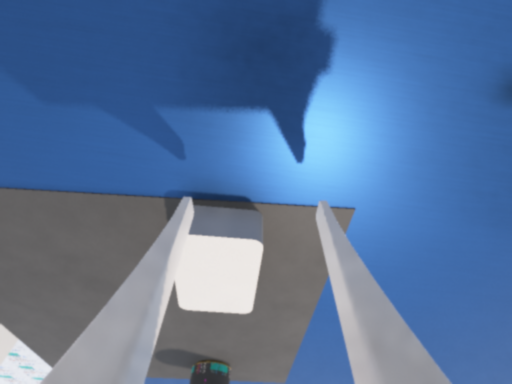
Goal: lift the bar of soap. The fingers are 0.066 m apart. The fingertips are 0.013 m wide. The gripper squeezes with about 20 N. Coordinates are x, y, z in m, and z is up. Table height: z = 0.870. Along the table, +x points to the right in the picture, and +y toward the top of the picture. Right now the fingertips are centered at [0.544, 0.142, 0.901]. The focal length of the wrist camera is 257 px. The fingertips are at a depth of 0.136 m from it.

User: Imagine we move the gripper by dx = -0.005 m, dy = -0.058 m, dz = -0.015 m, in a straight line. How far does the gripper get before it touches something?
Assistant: About 0.022 m

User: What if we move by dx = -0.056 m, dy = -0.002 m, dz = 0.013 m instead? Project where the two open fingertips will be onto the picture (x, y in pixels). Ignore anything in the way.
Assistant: [76, 223] and [209, 227]
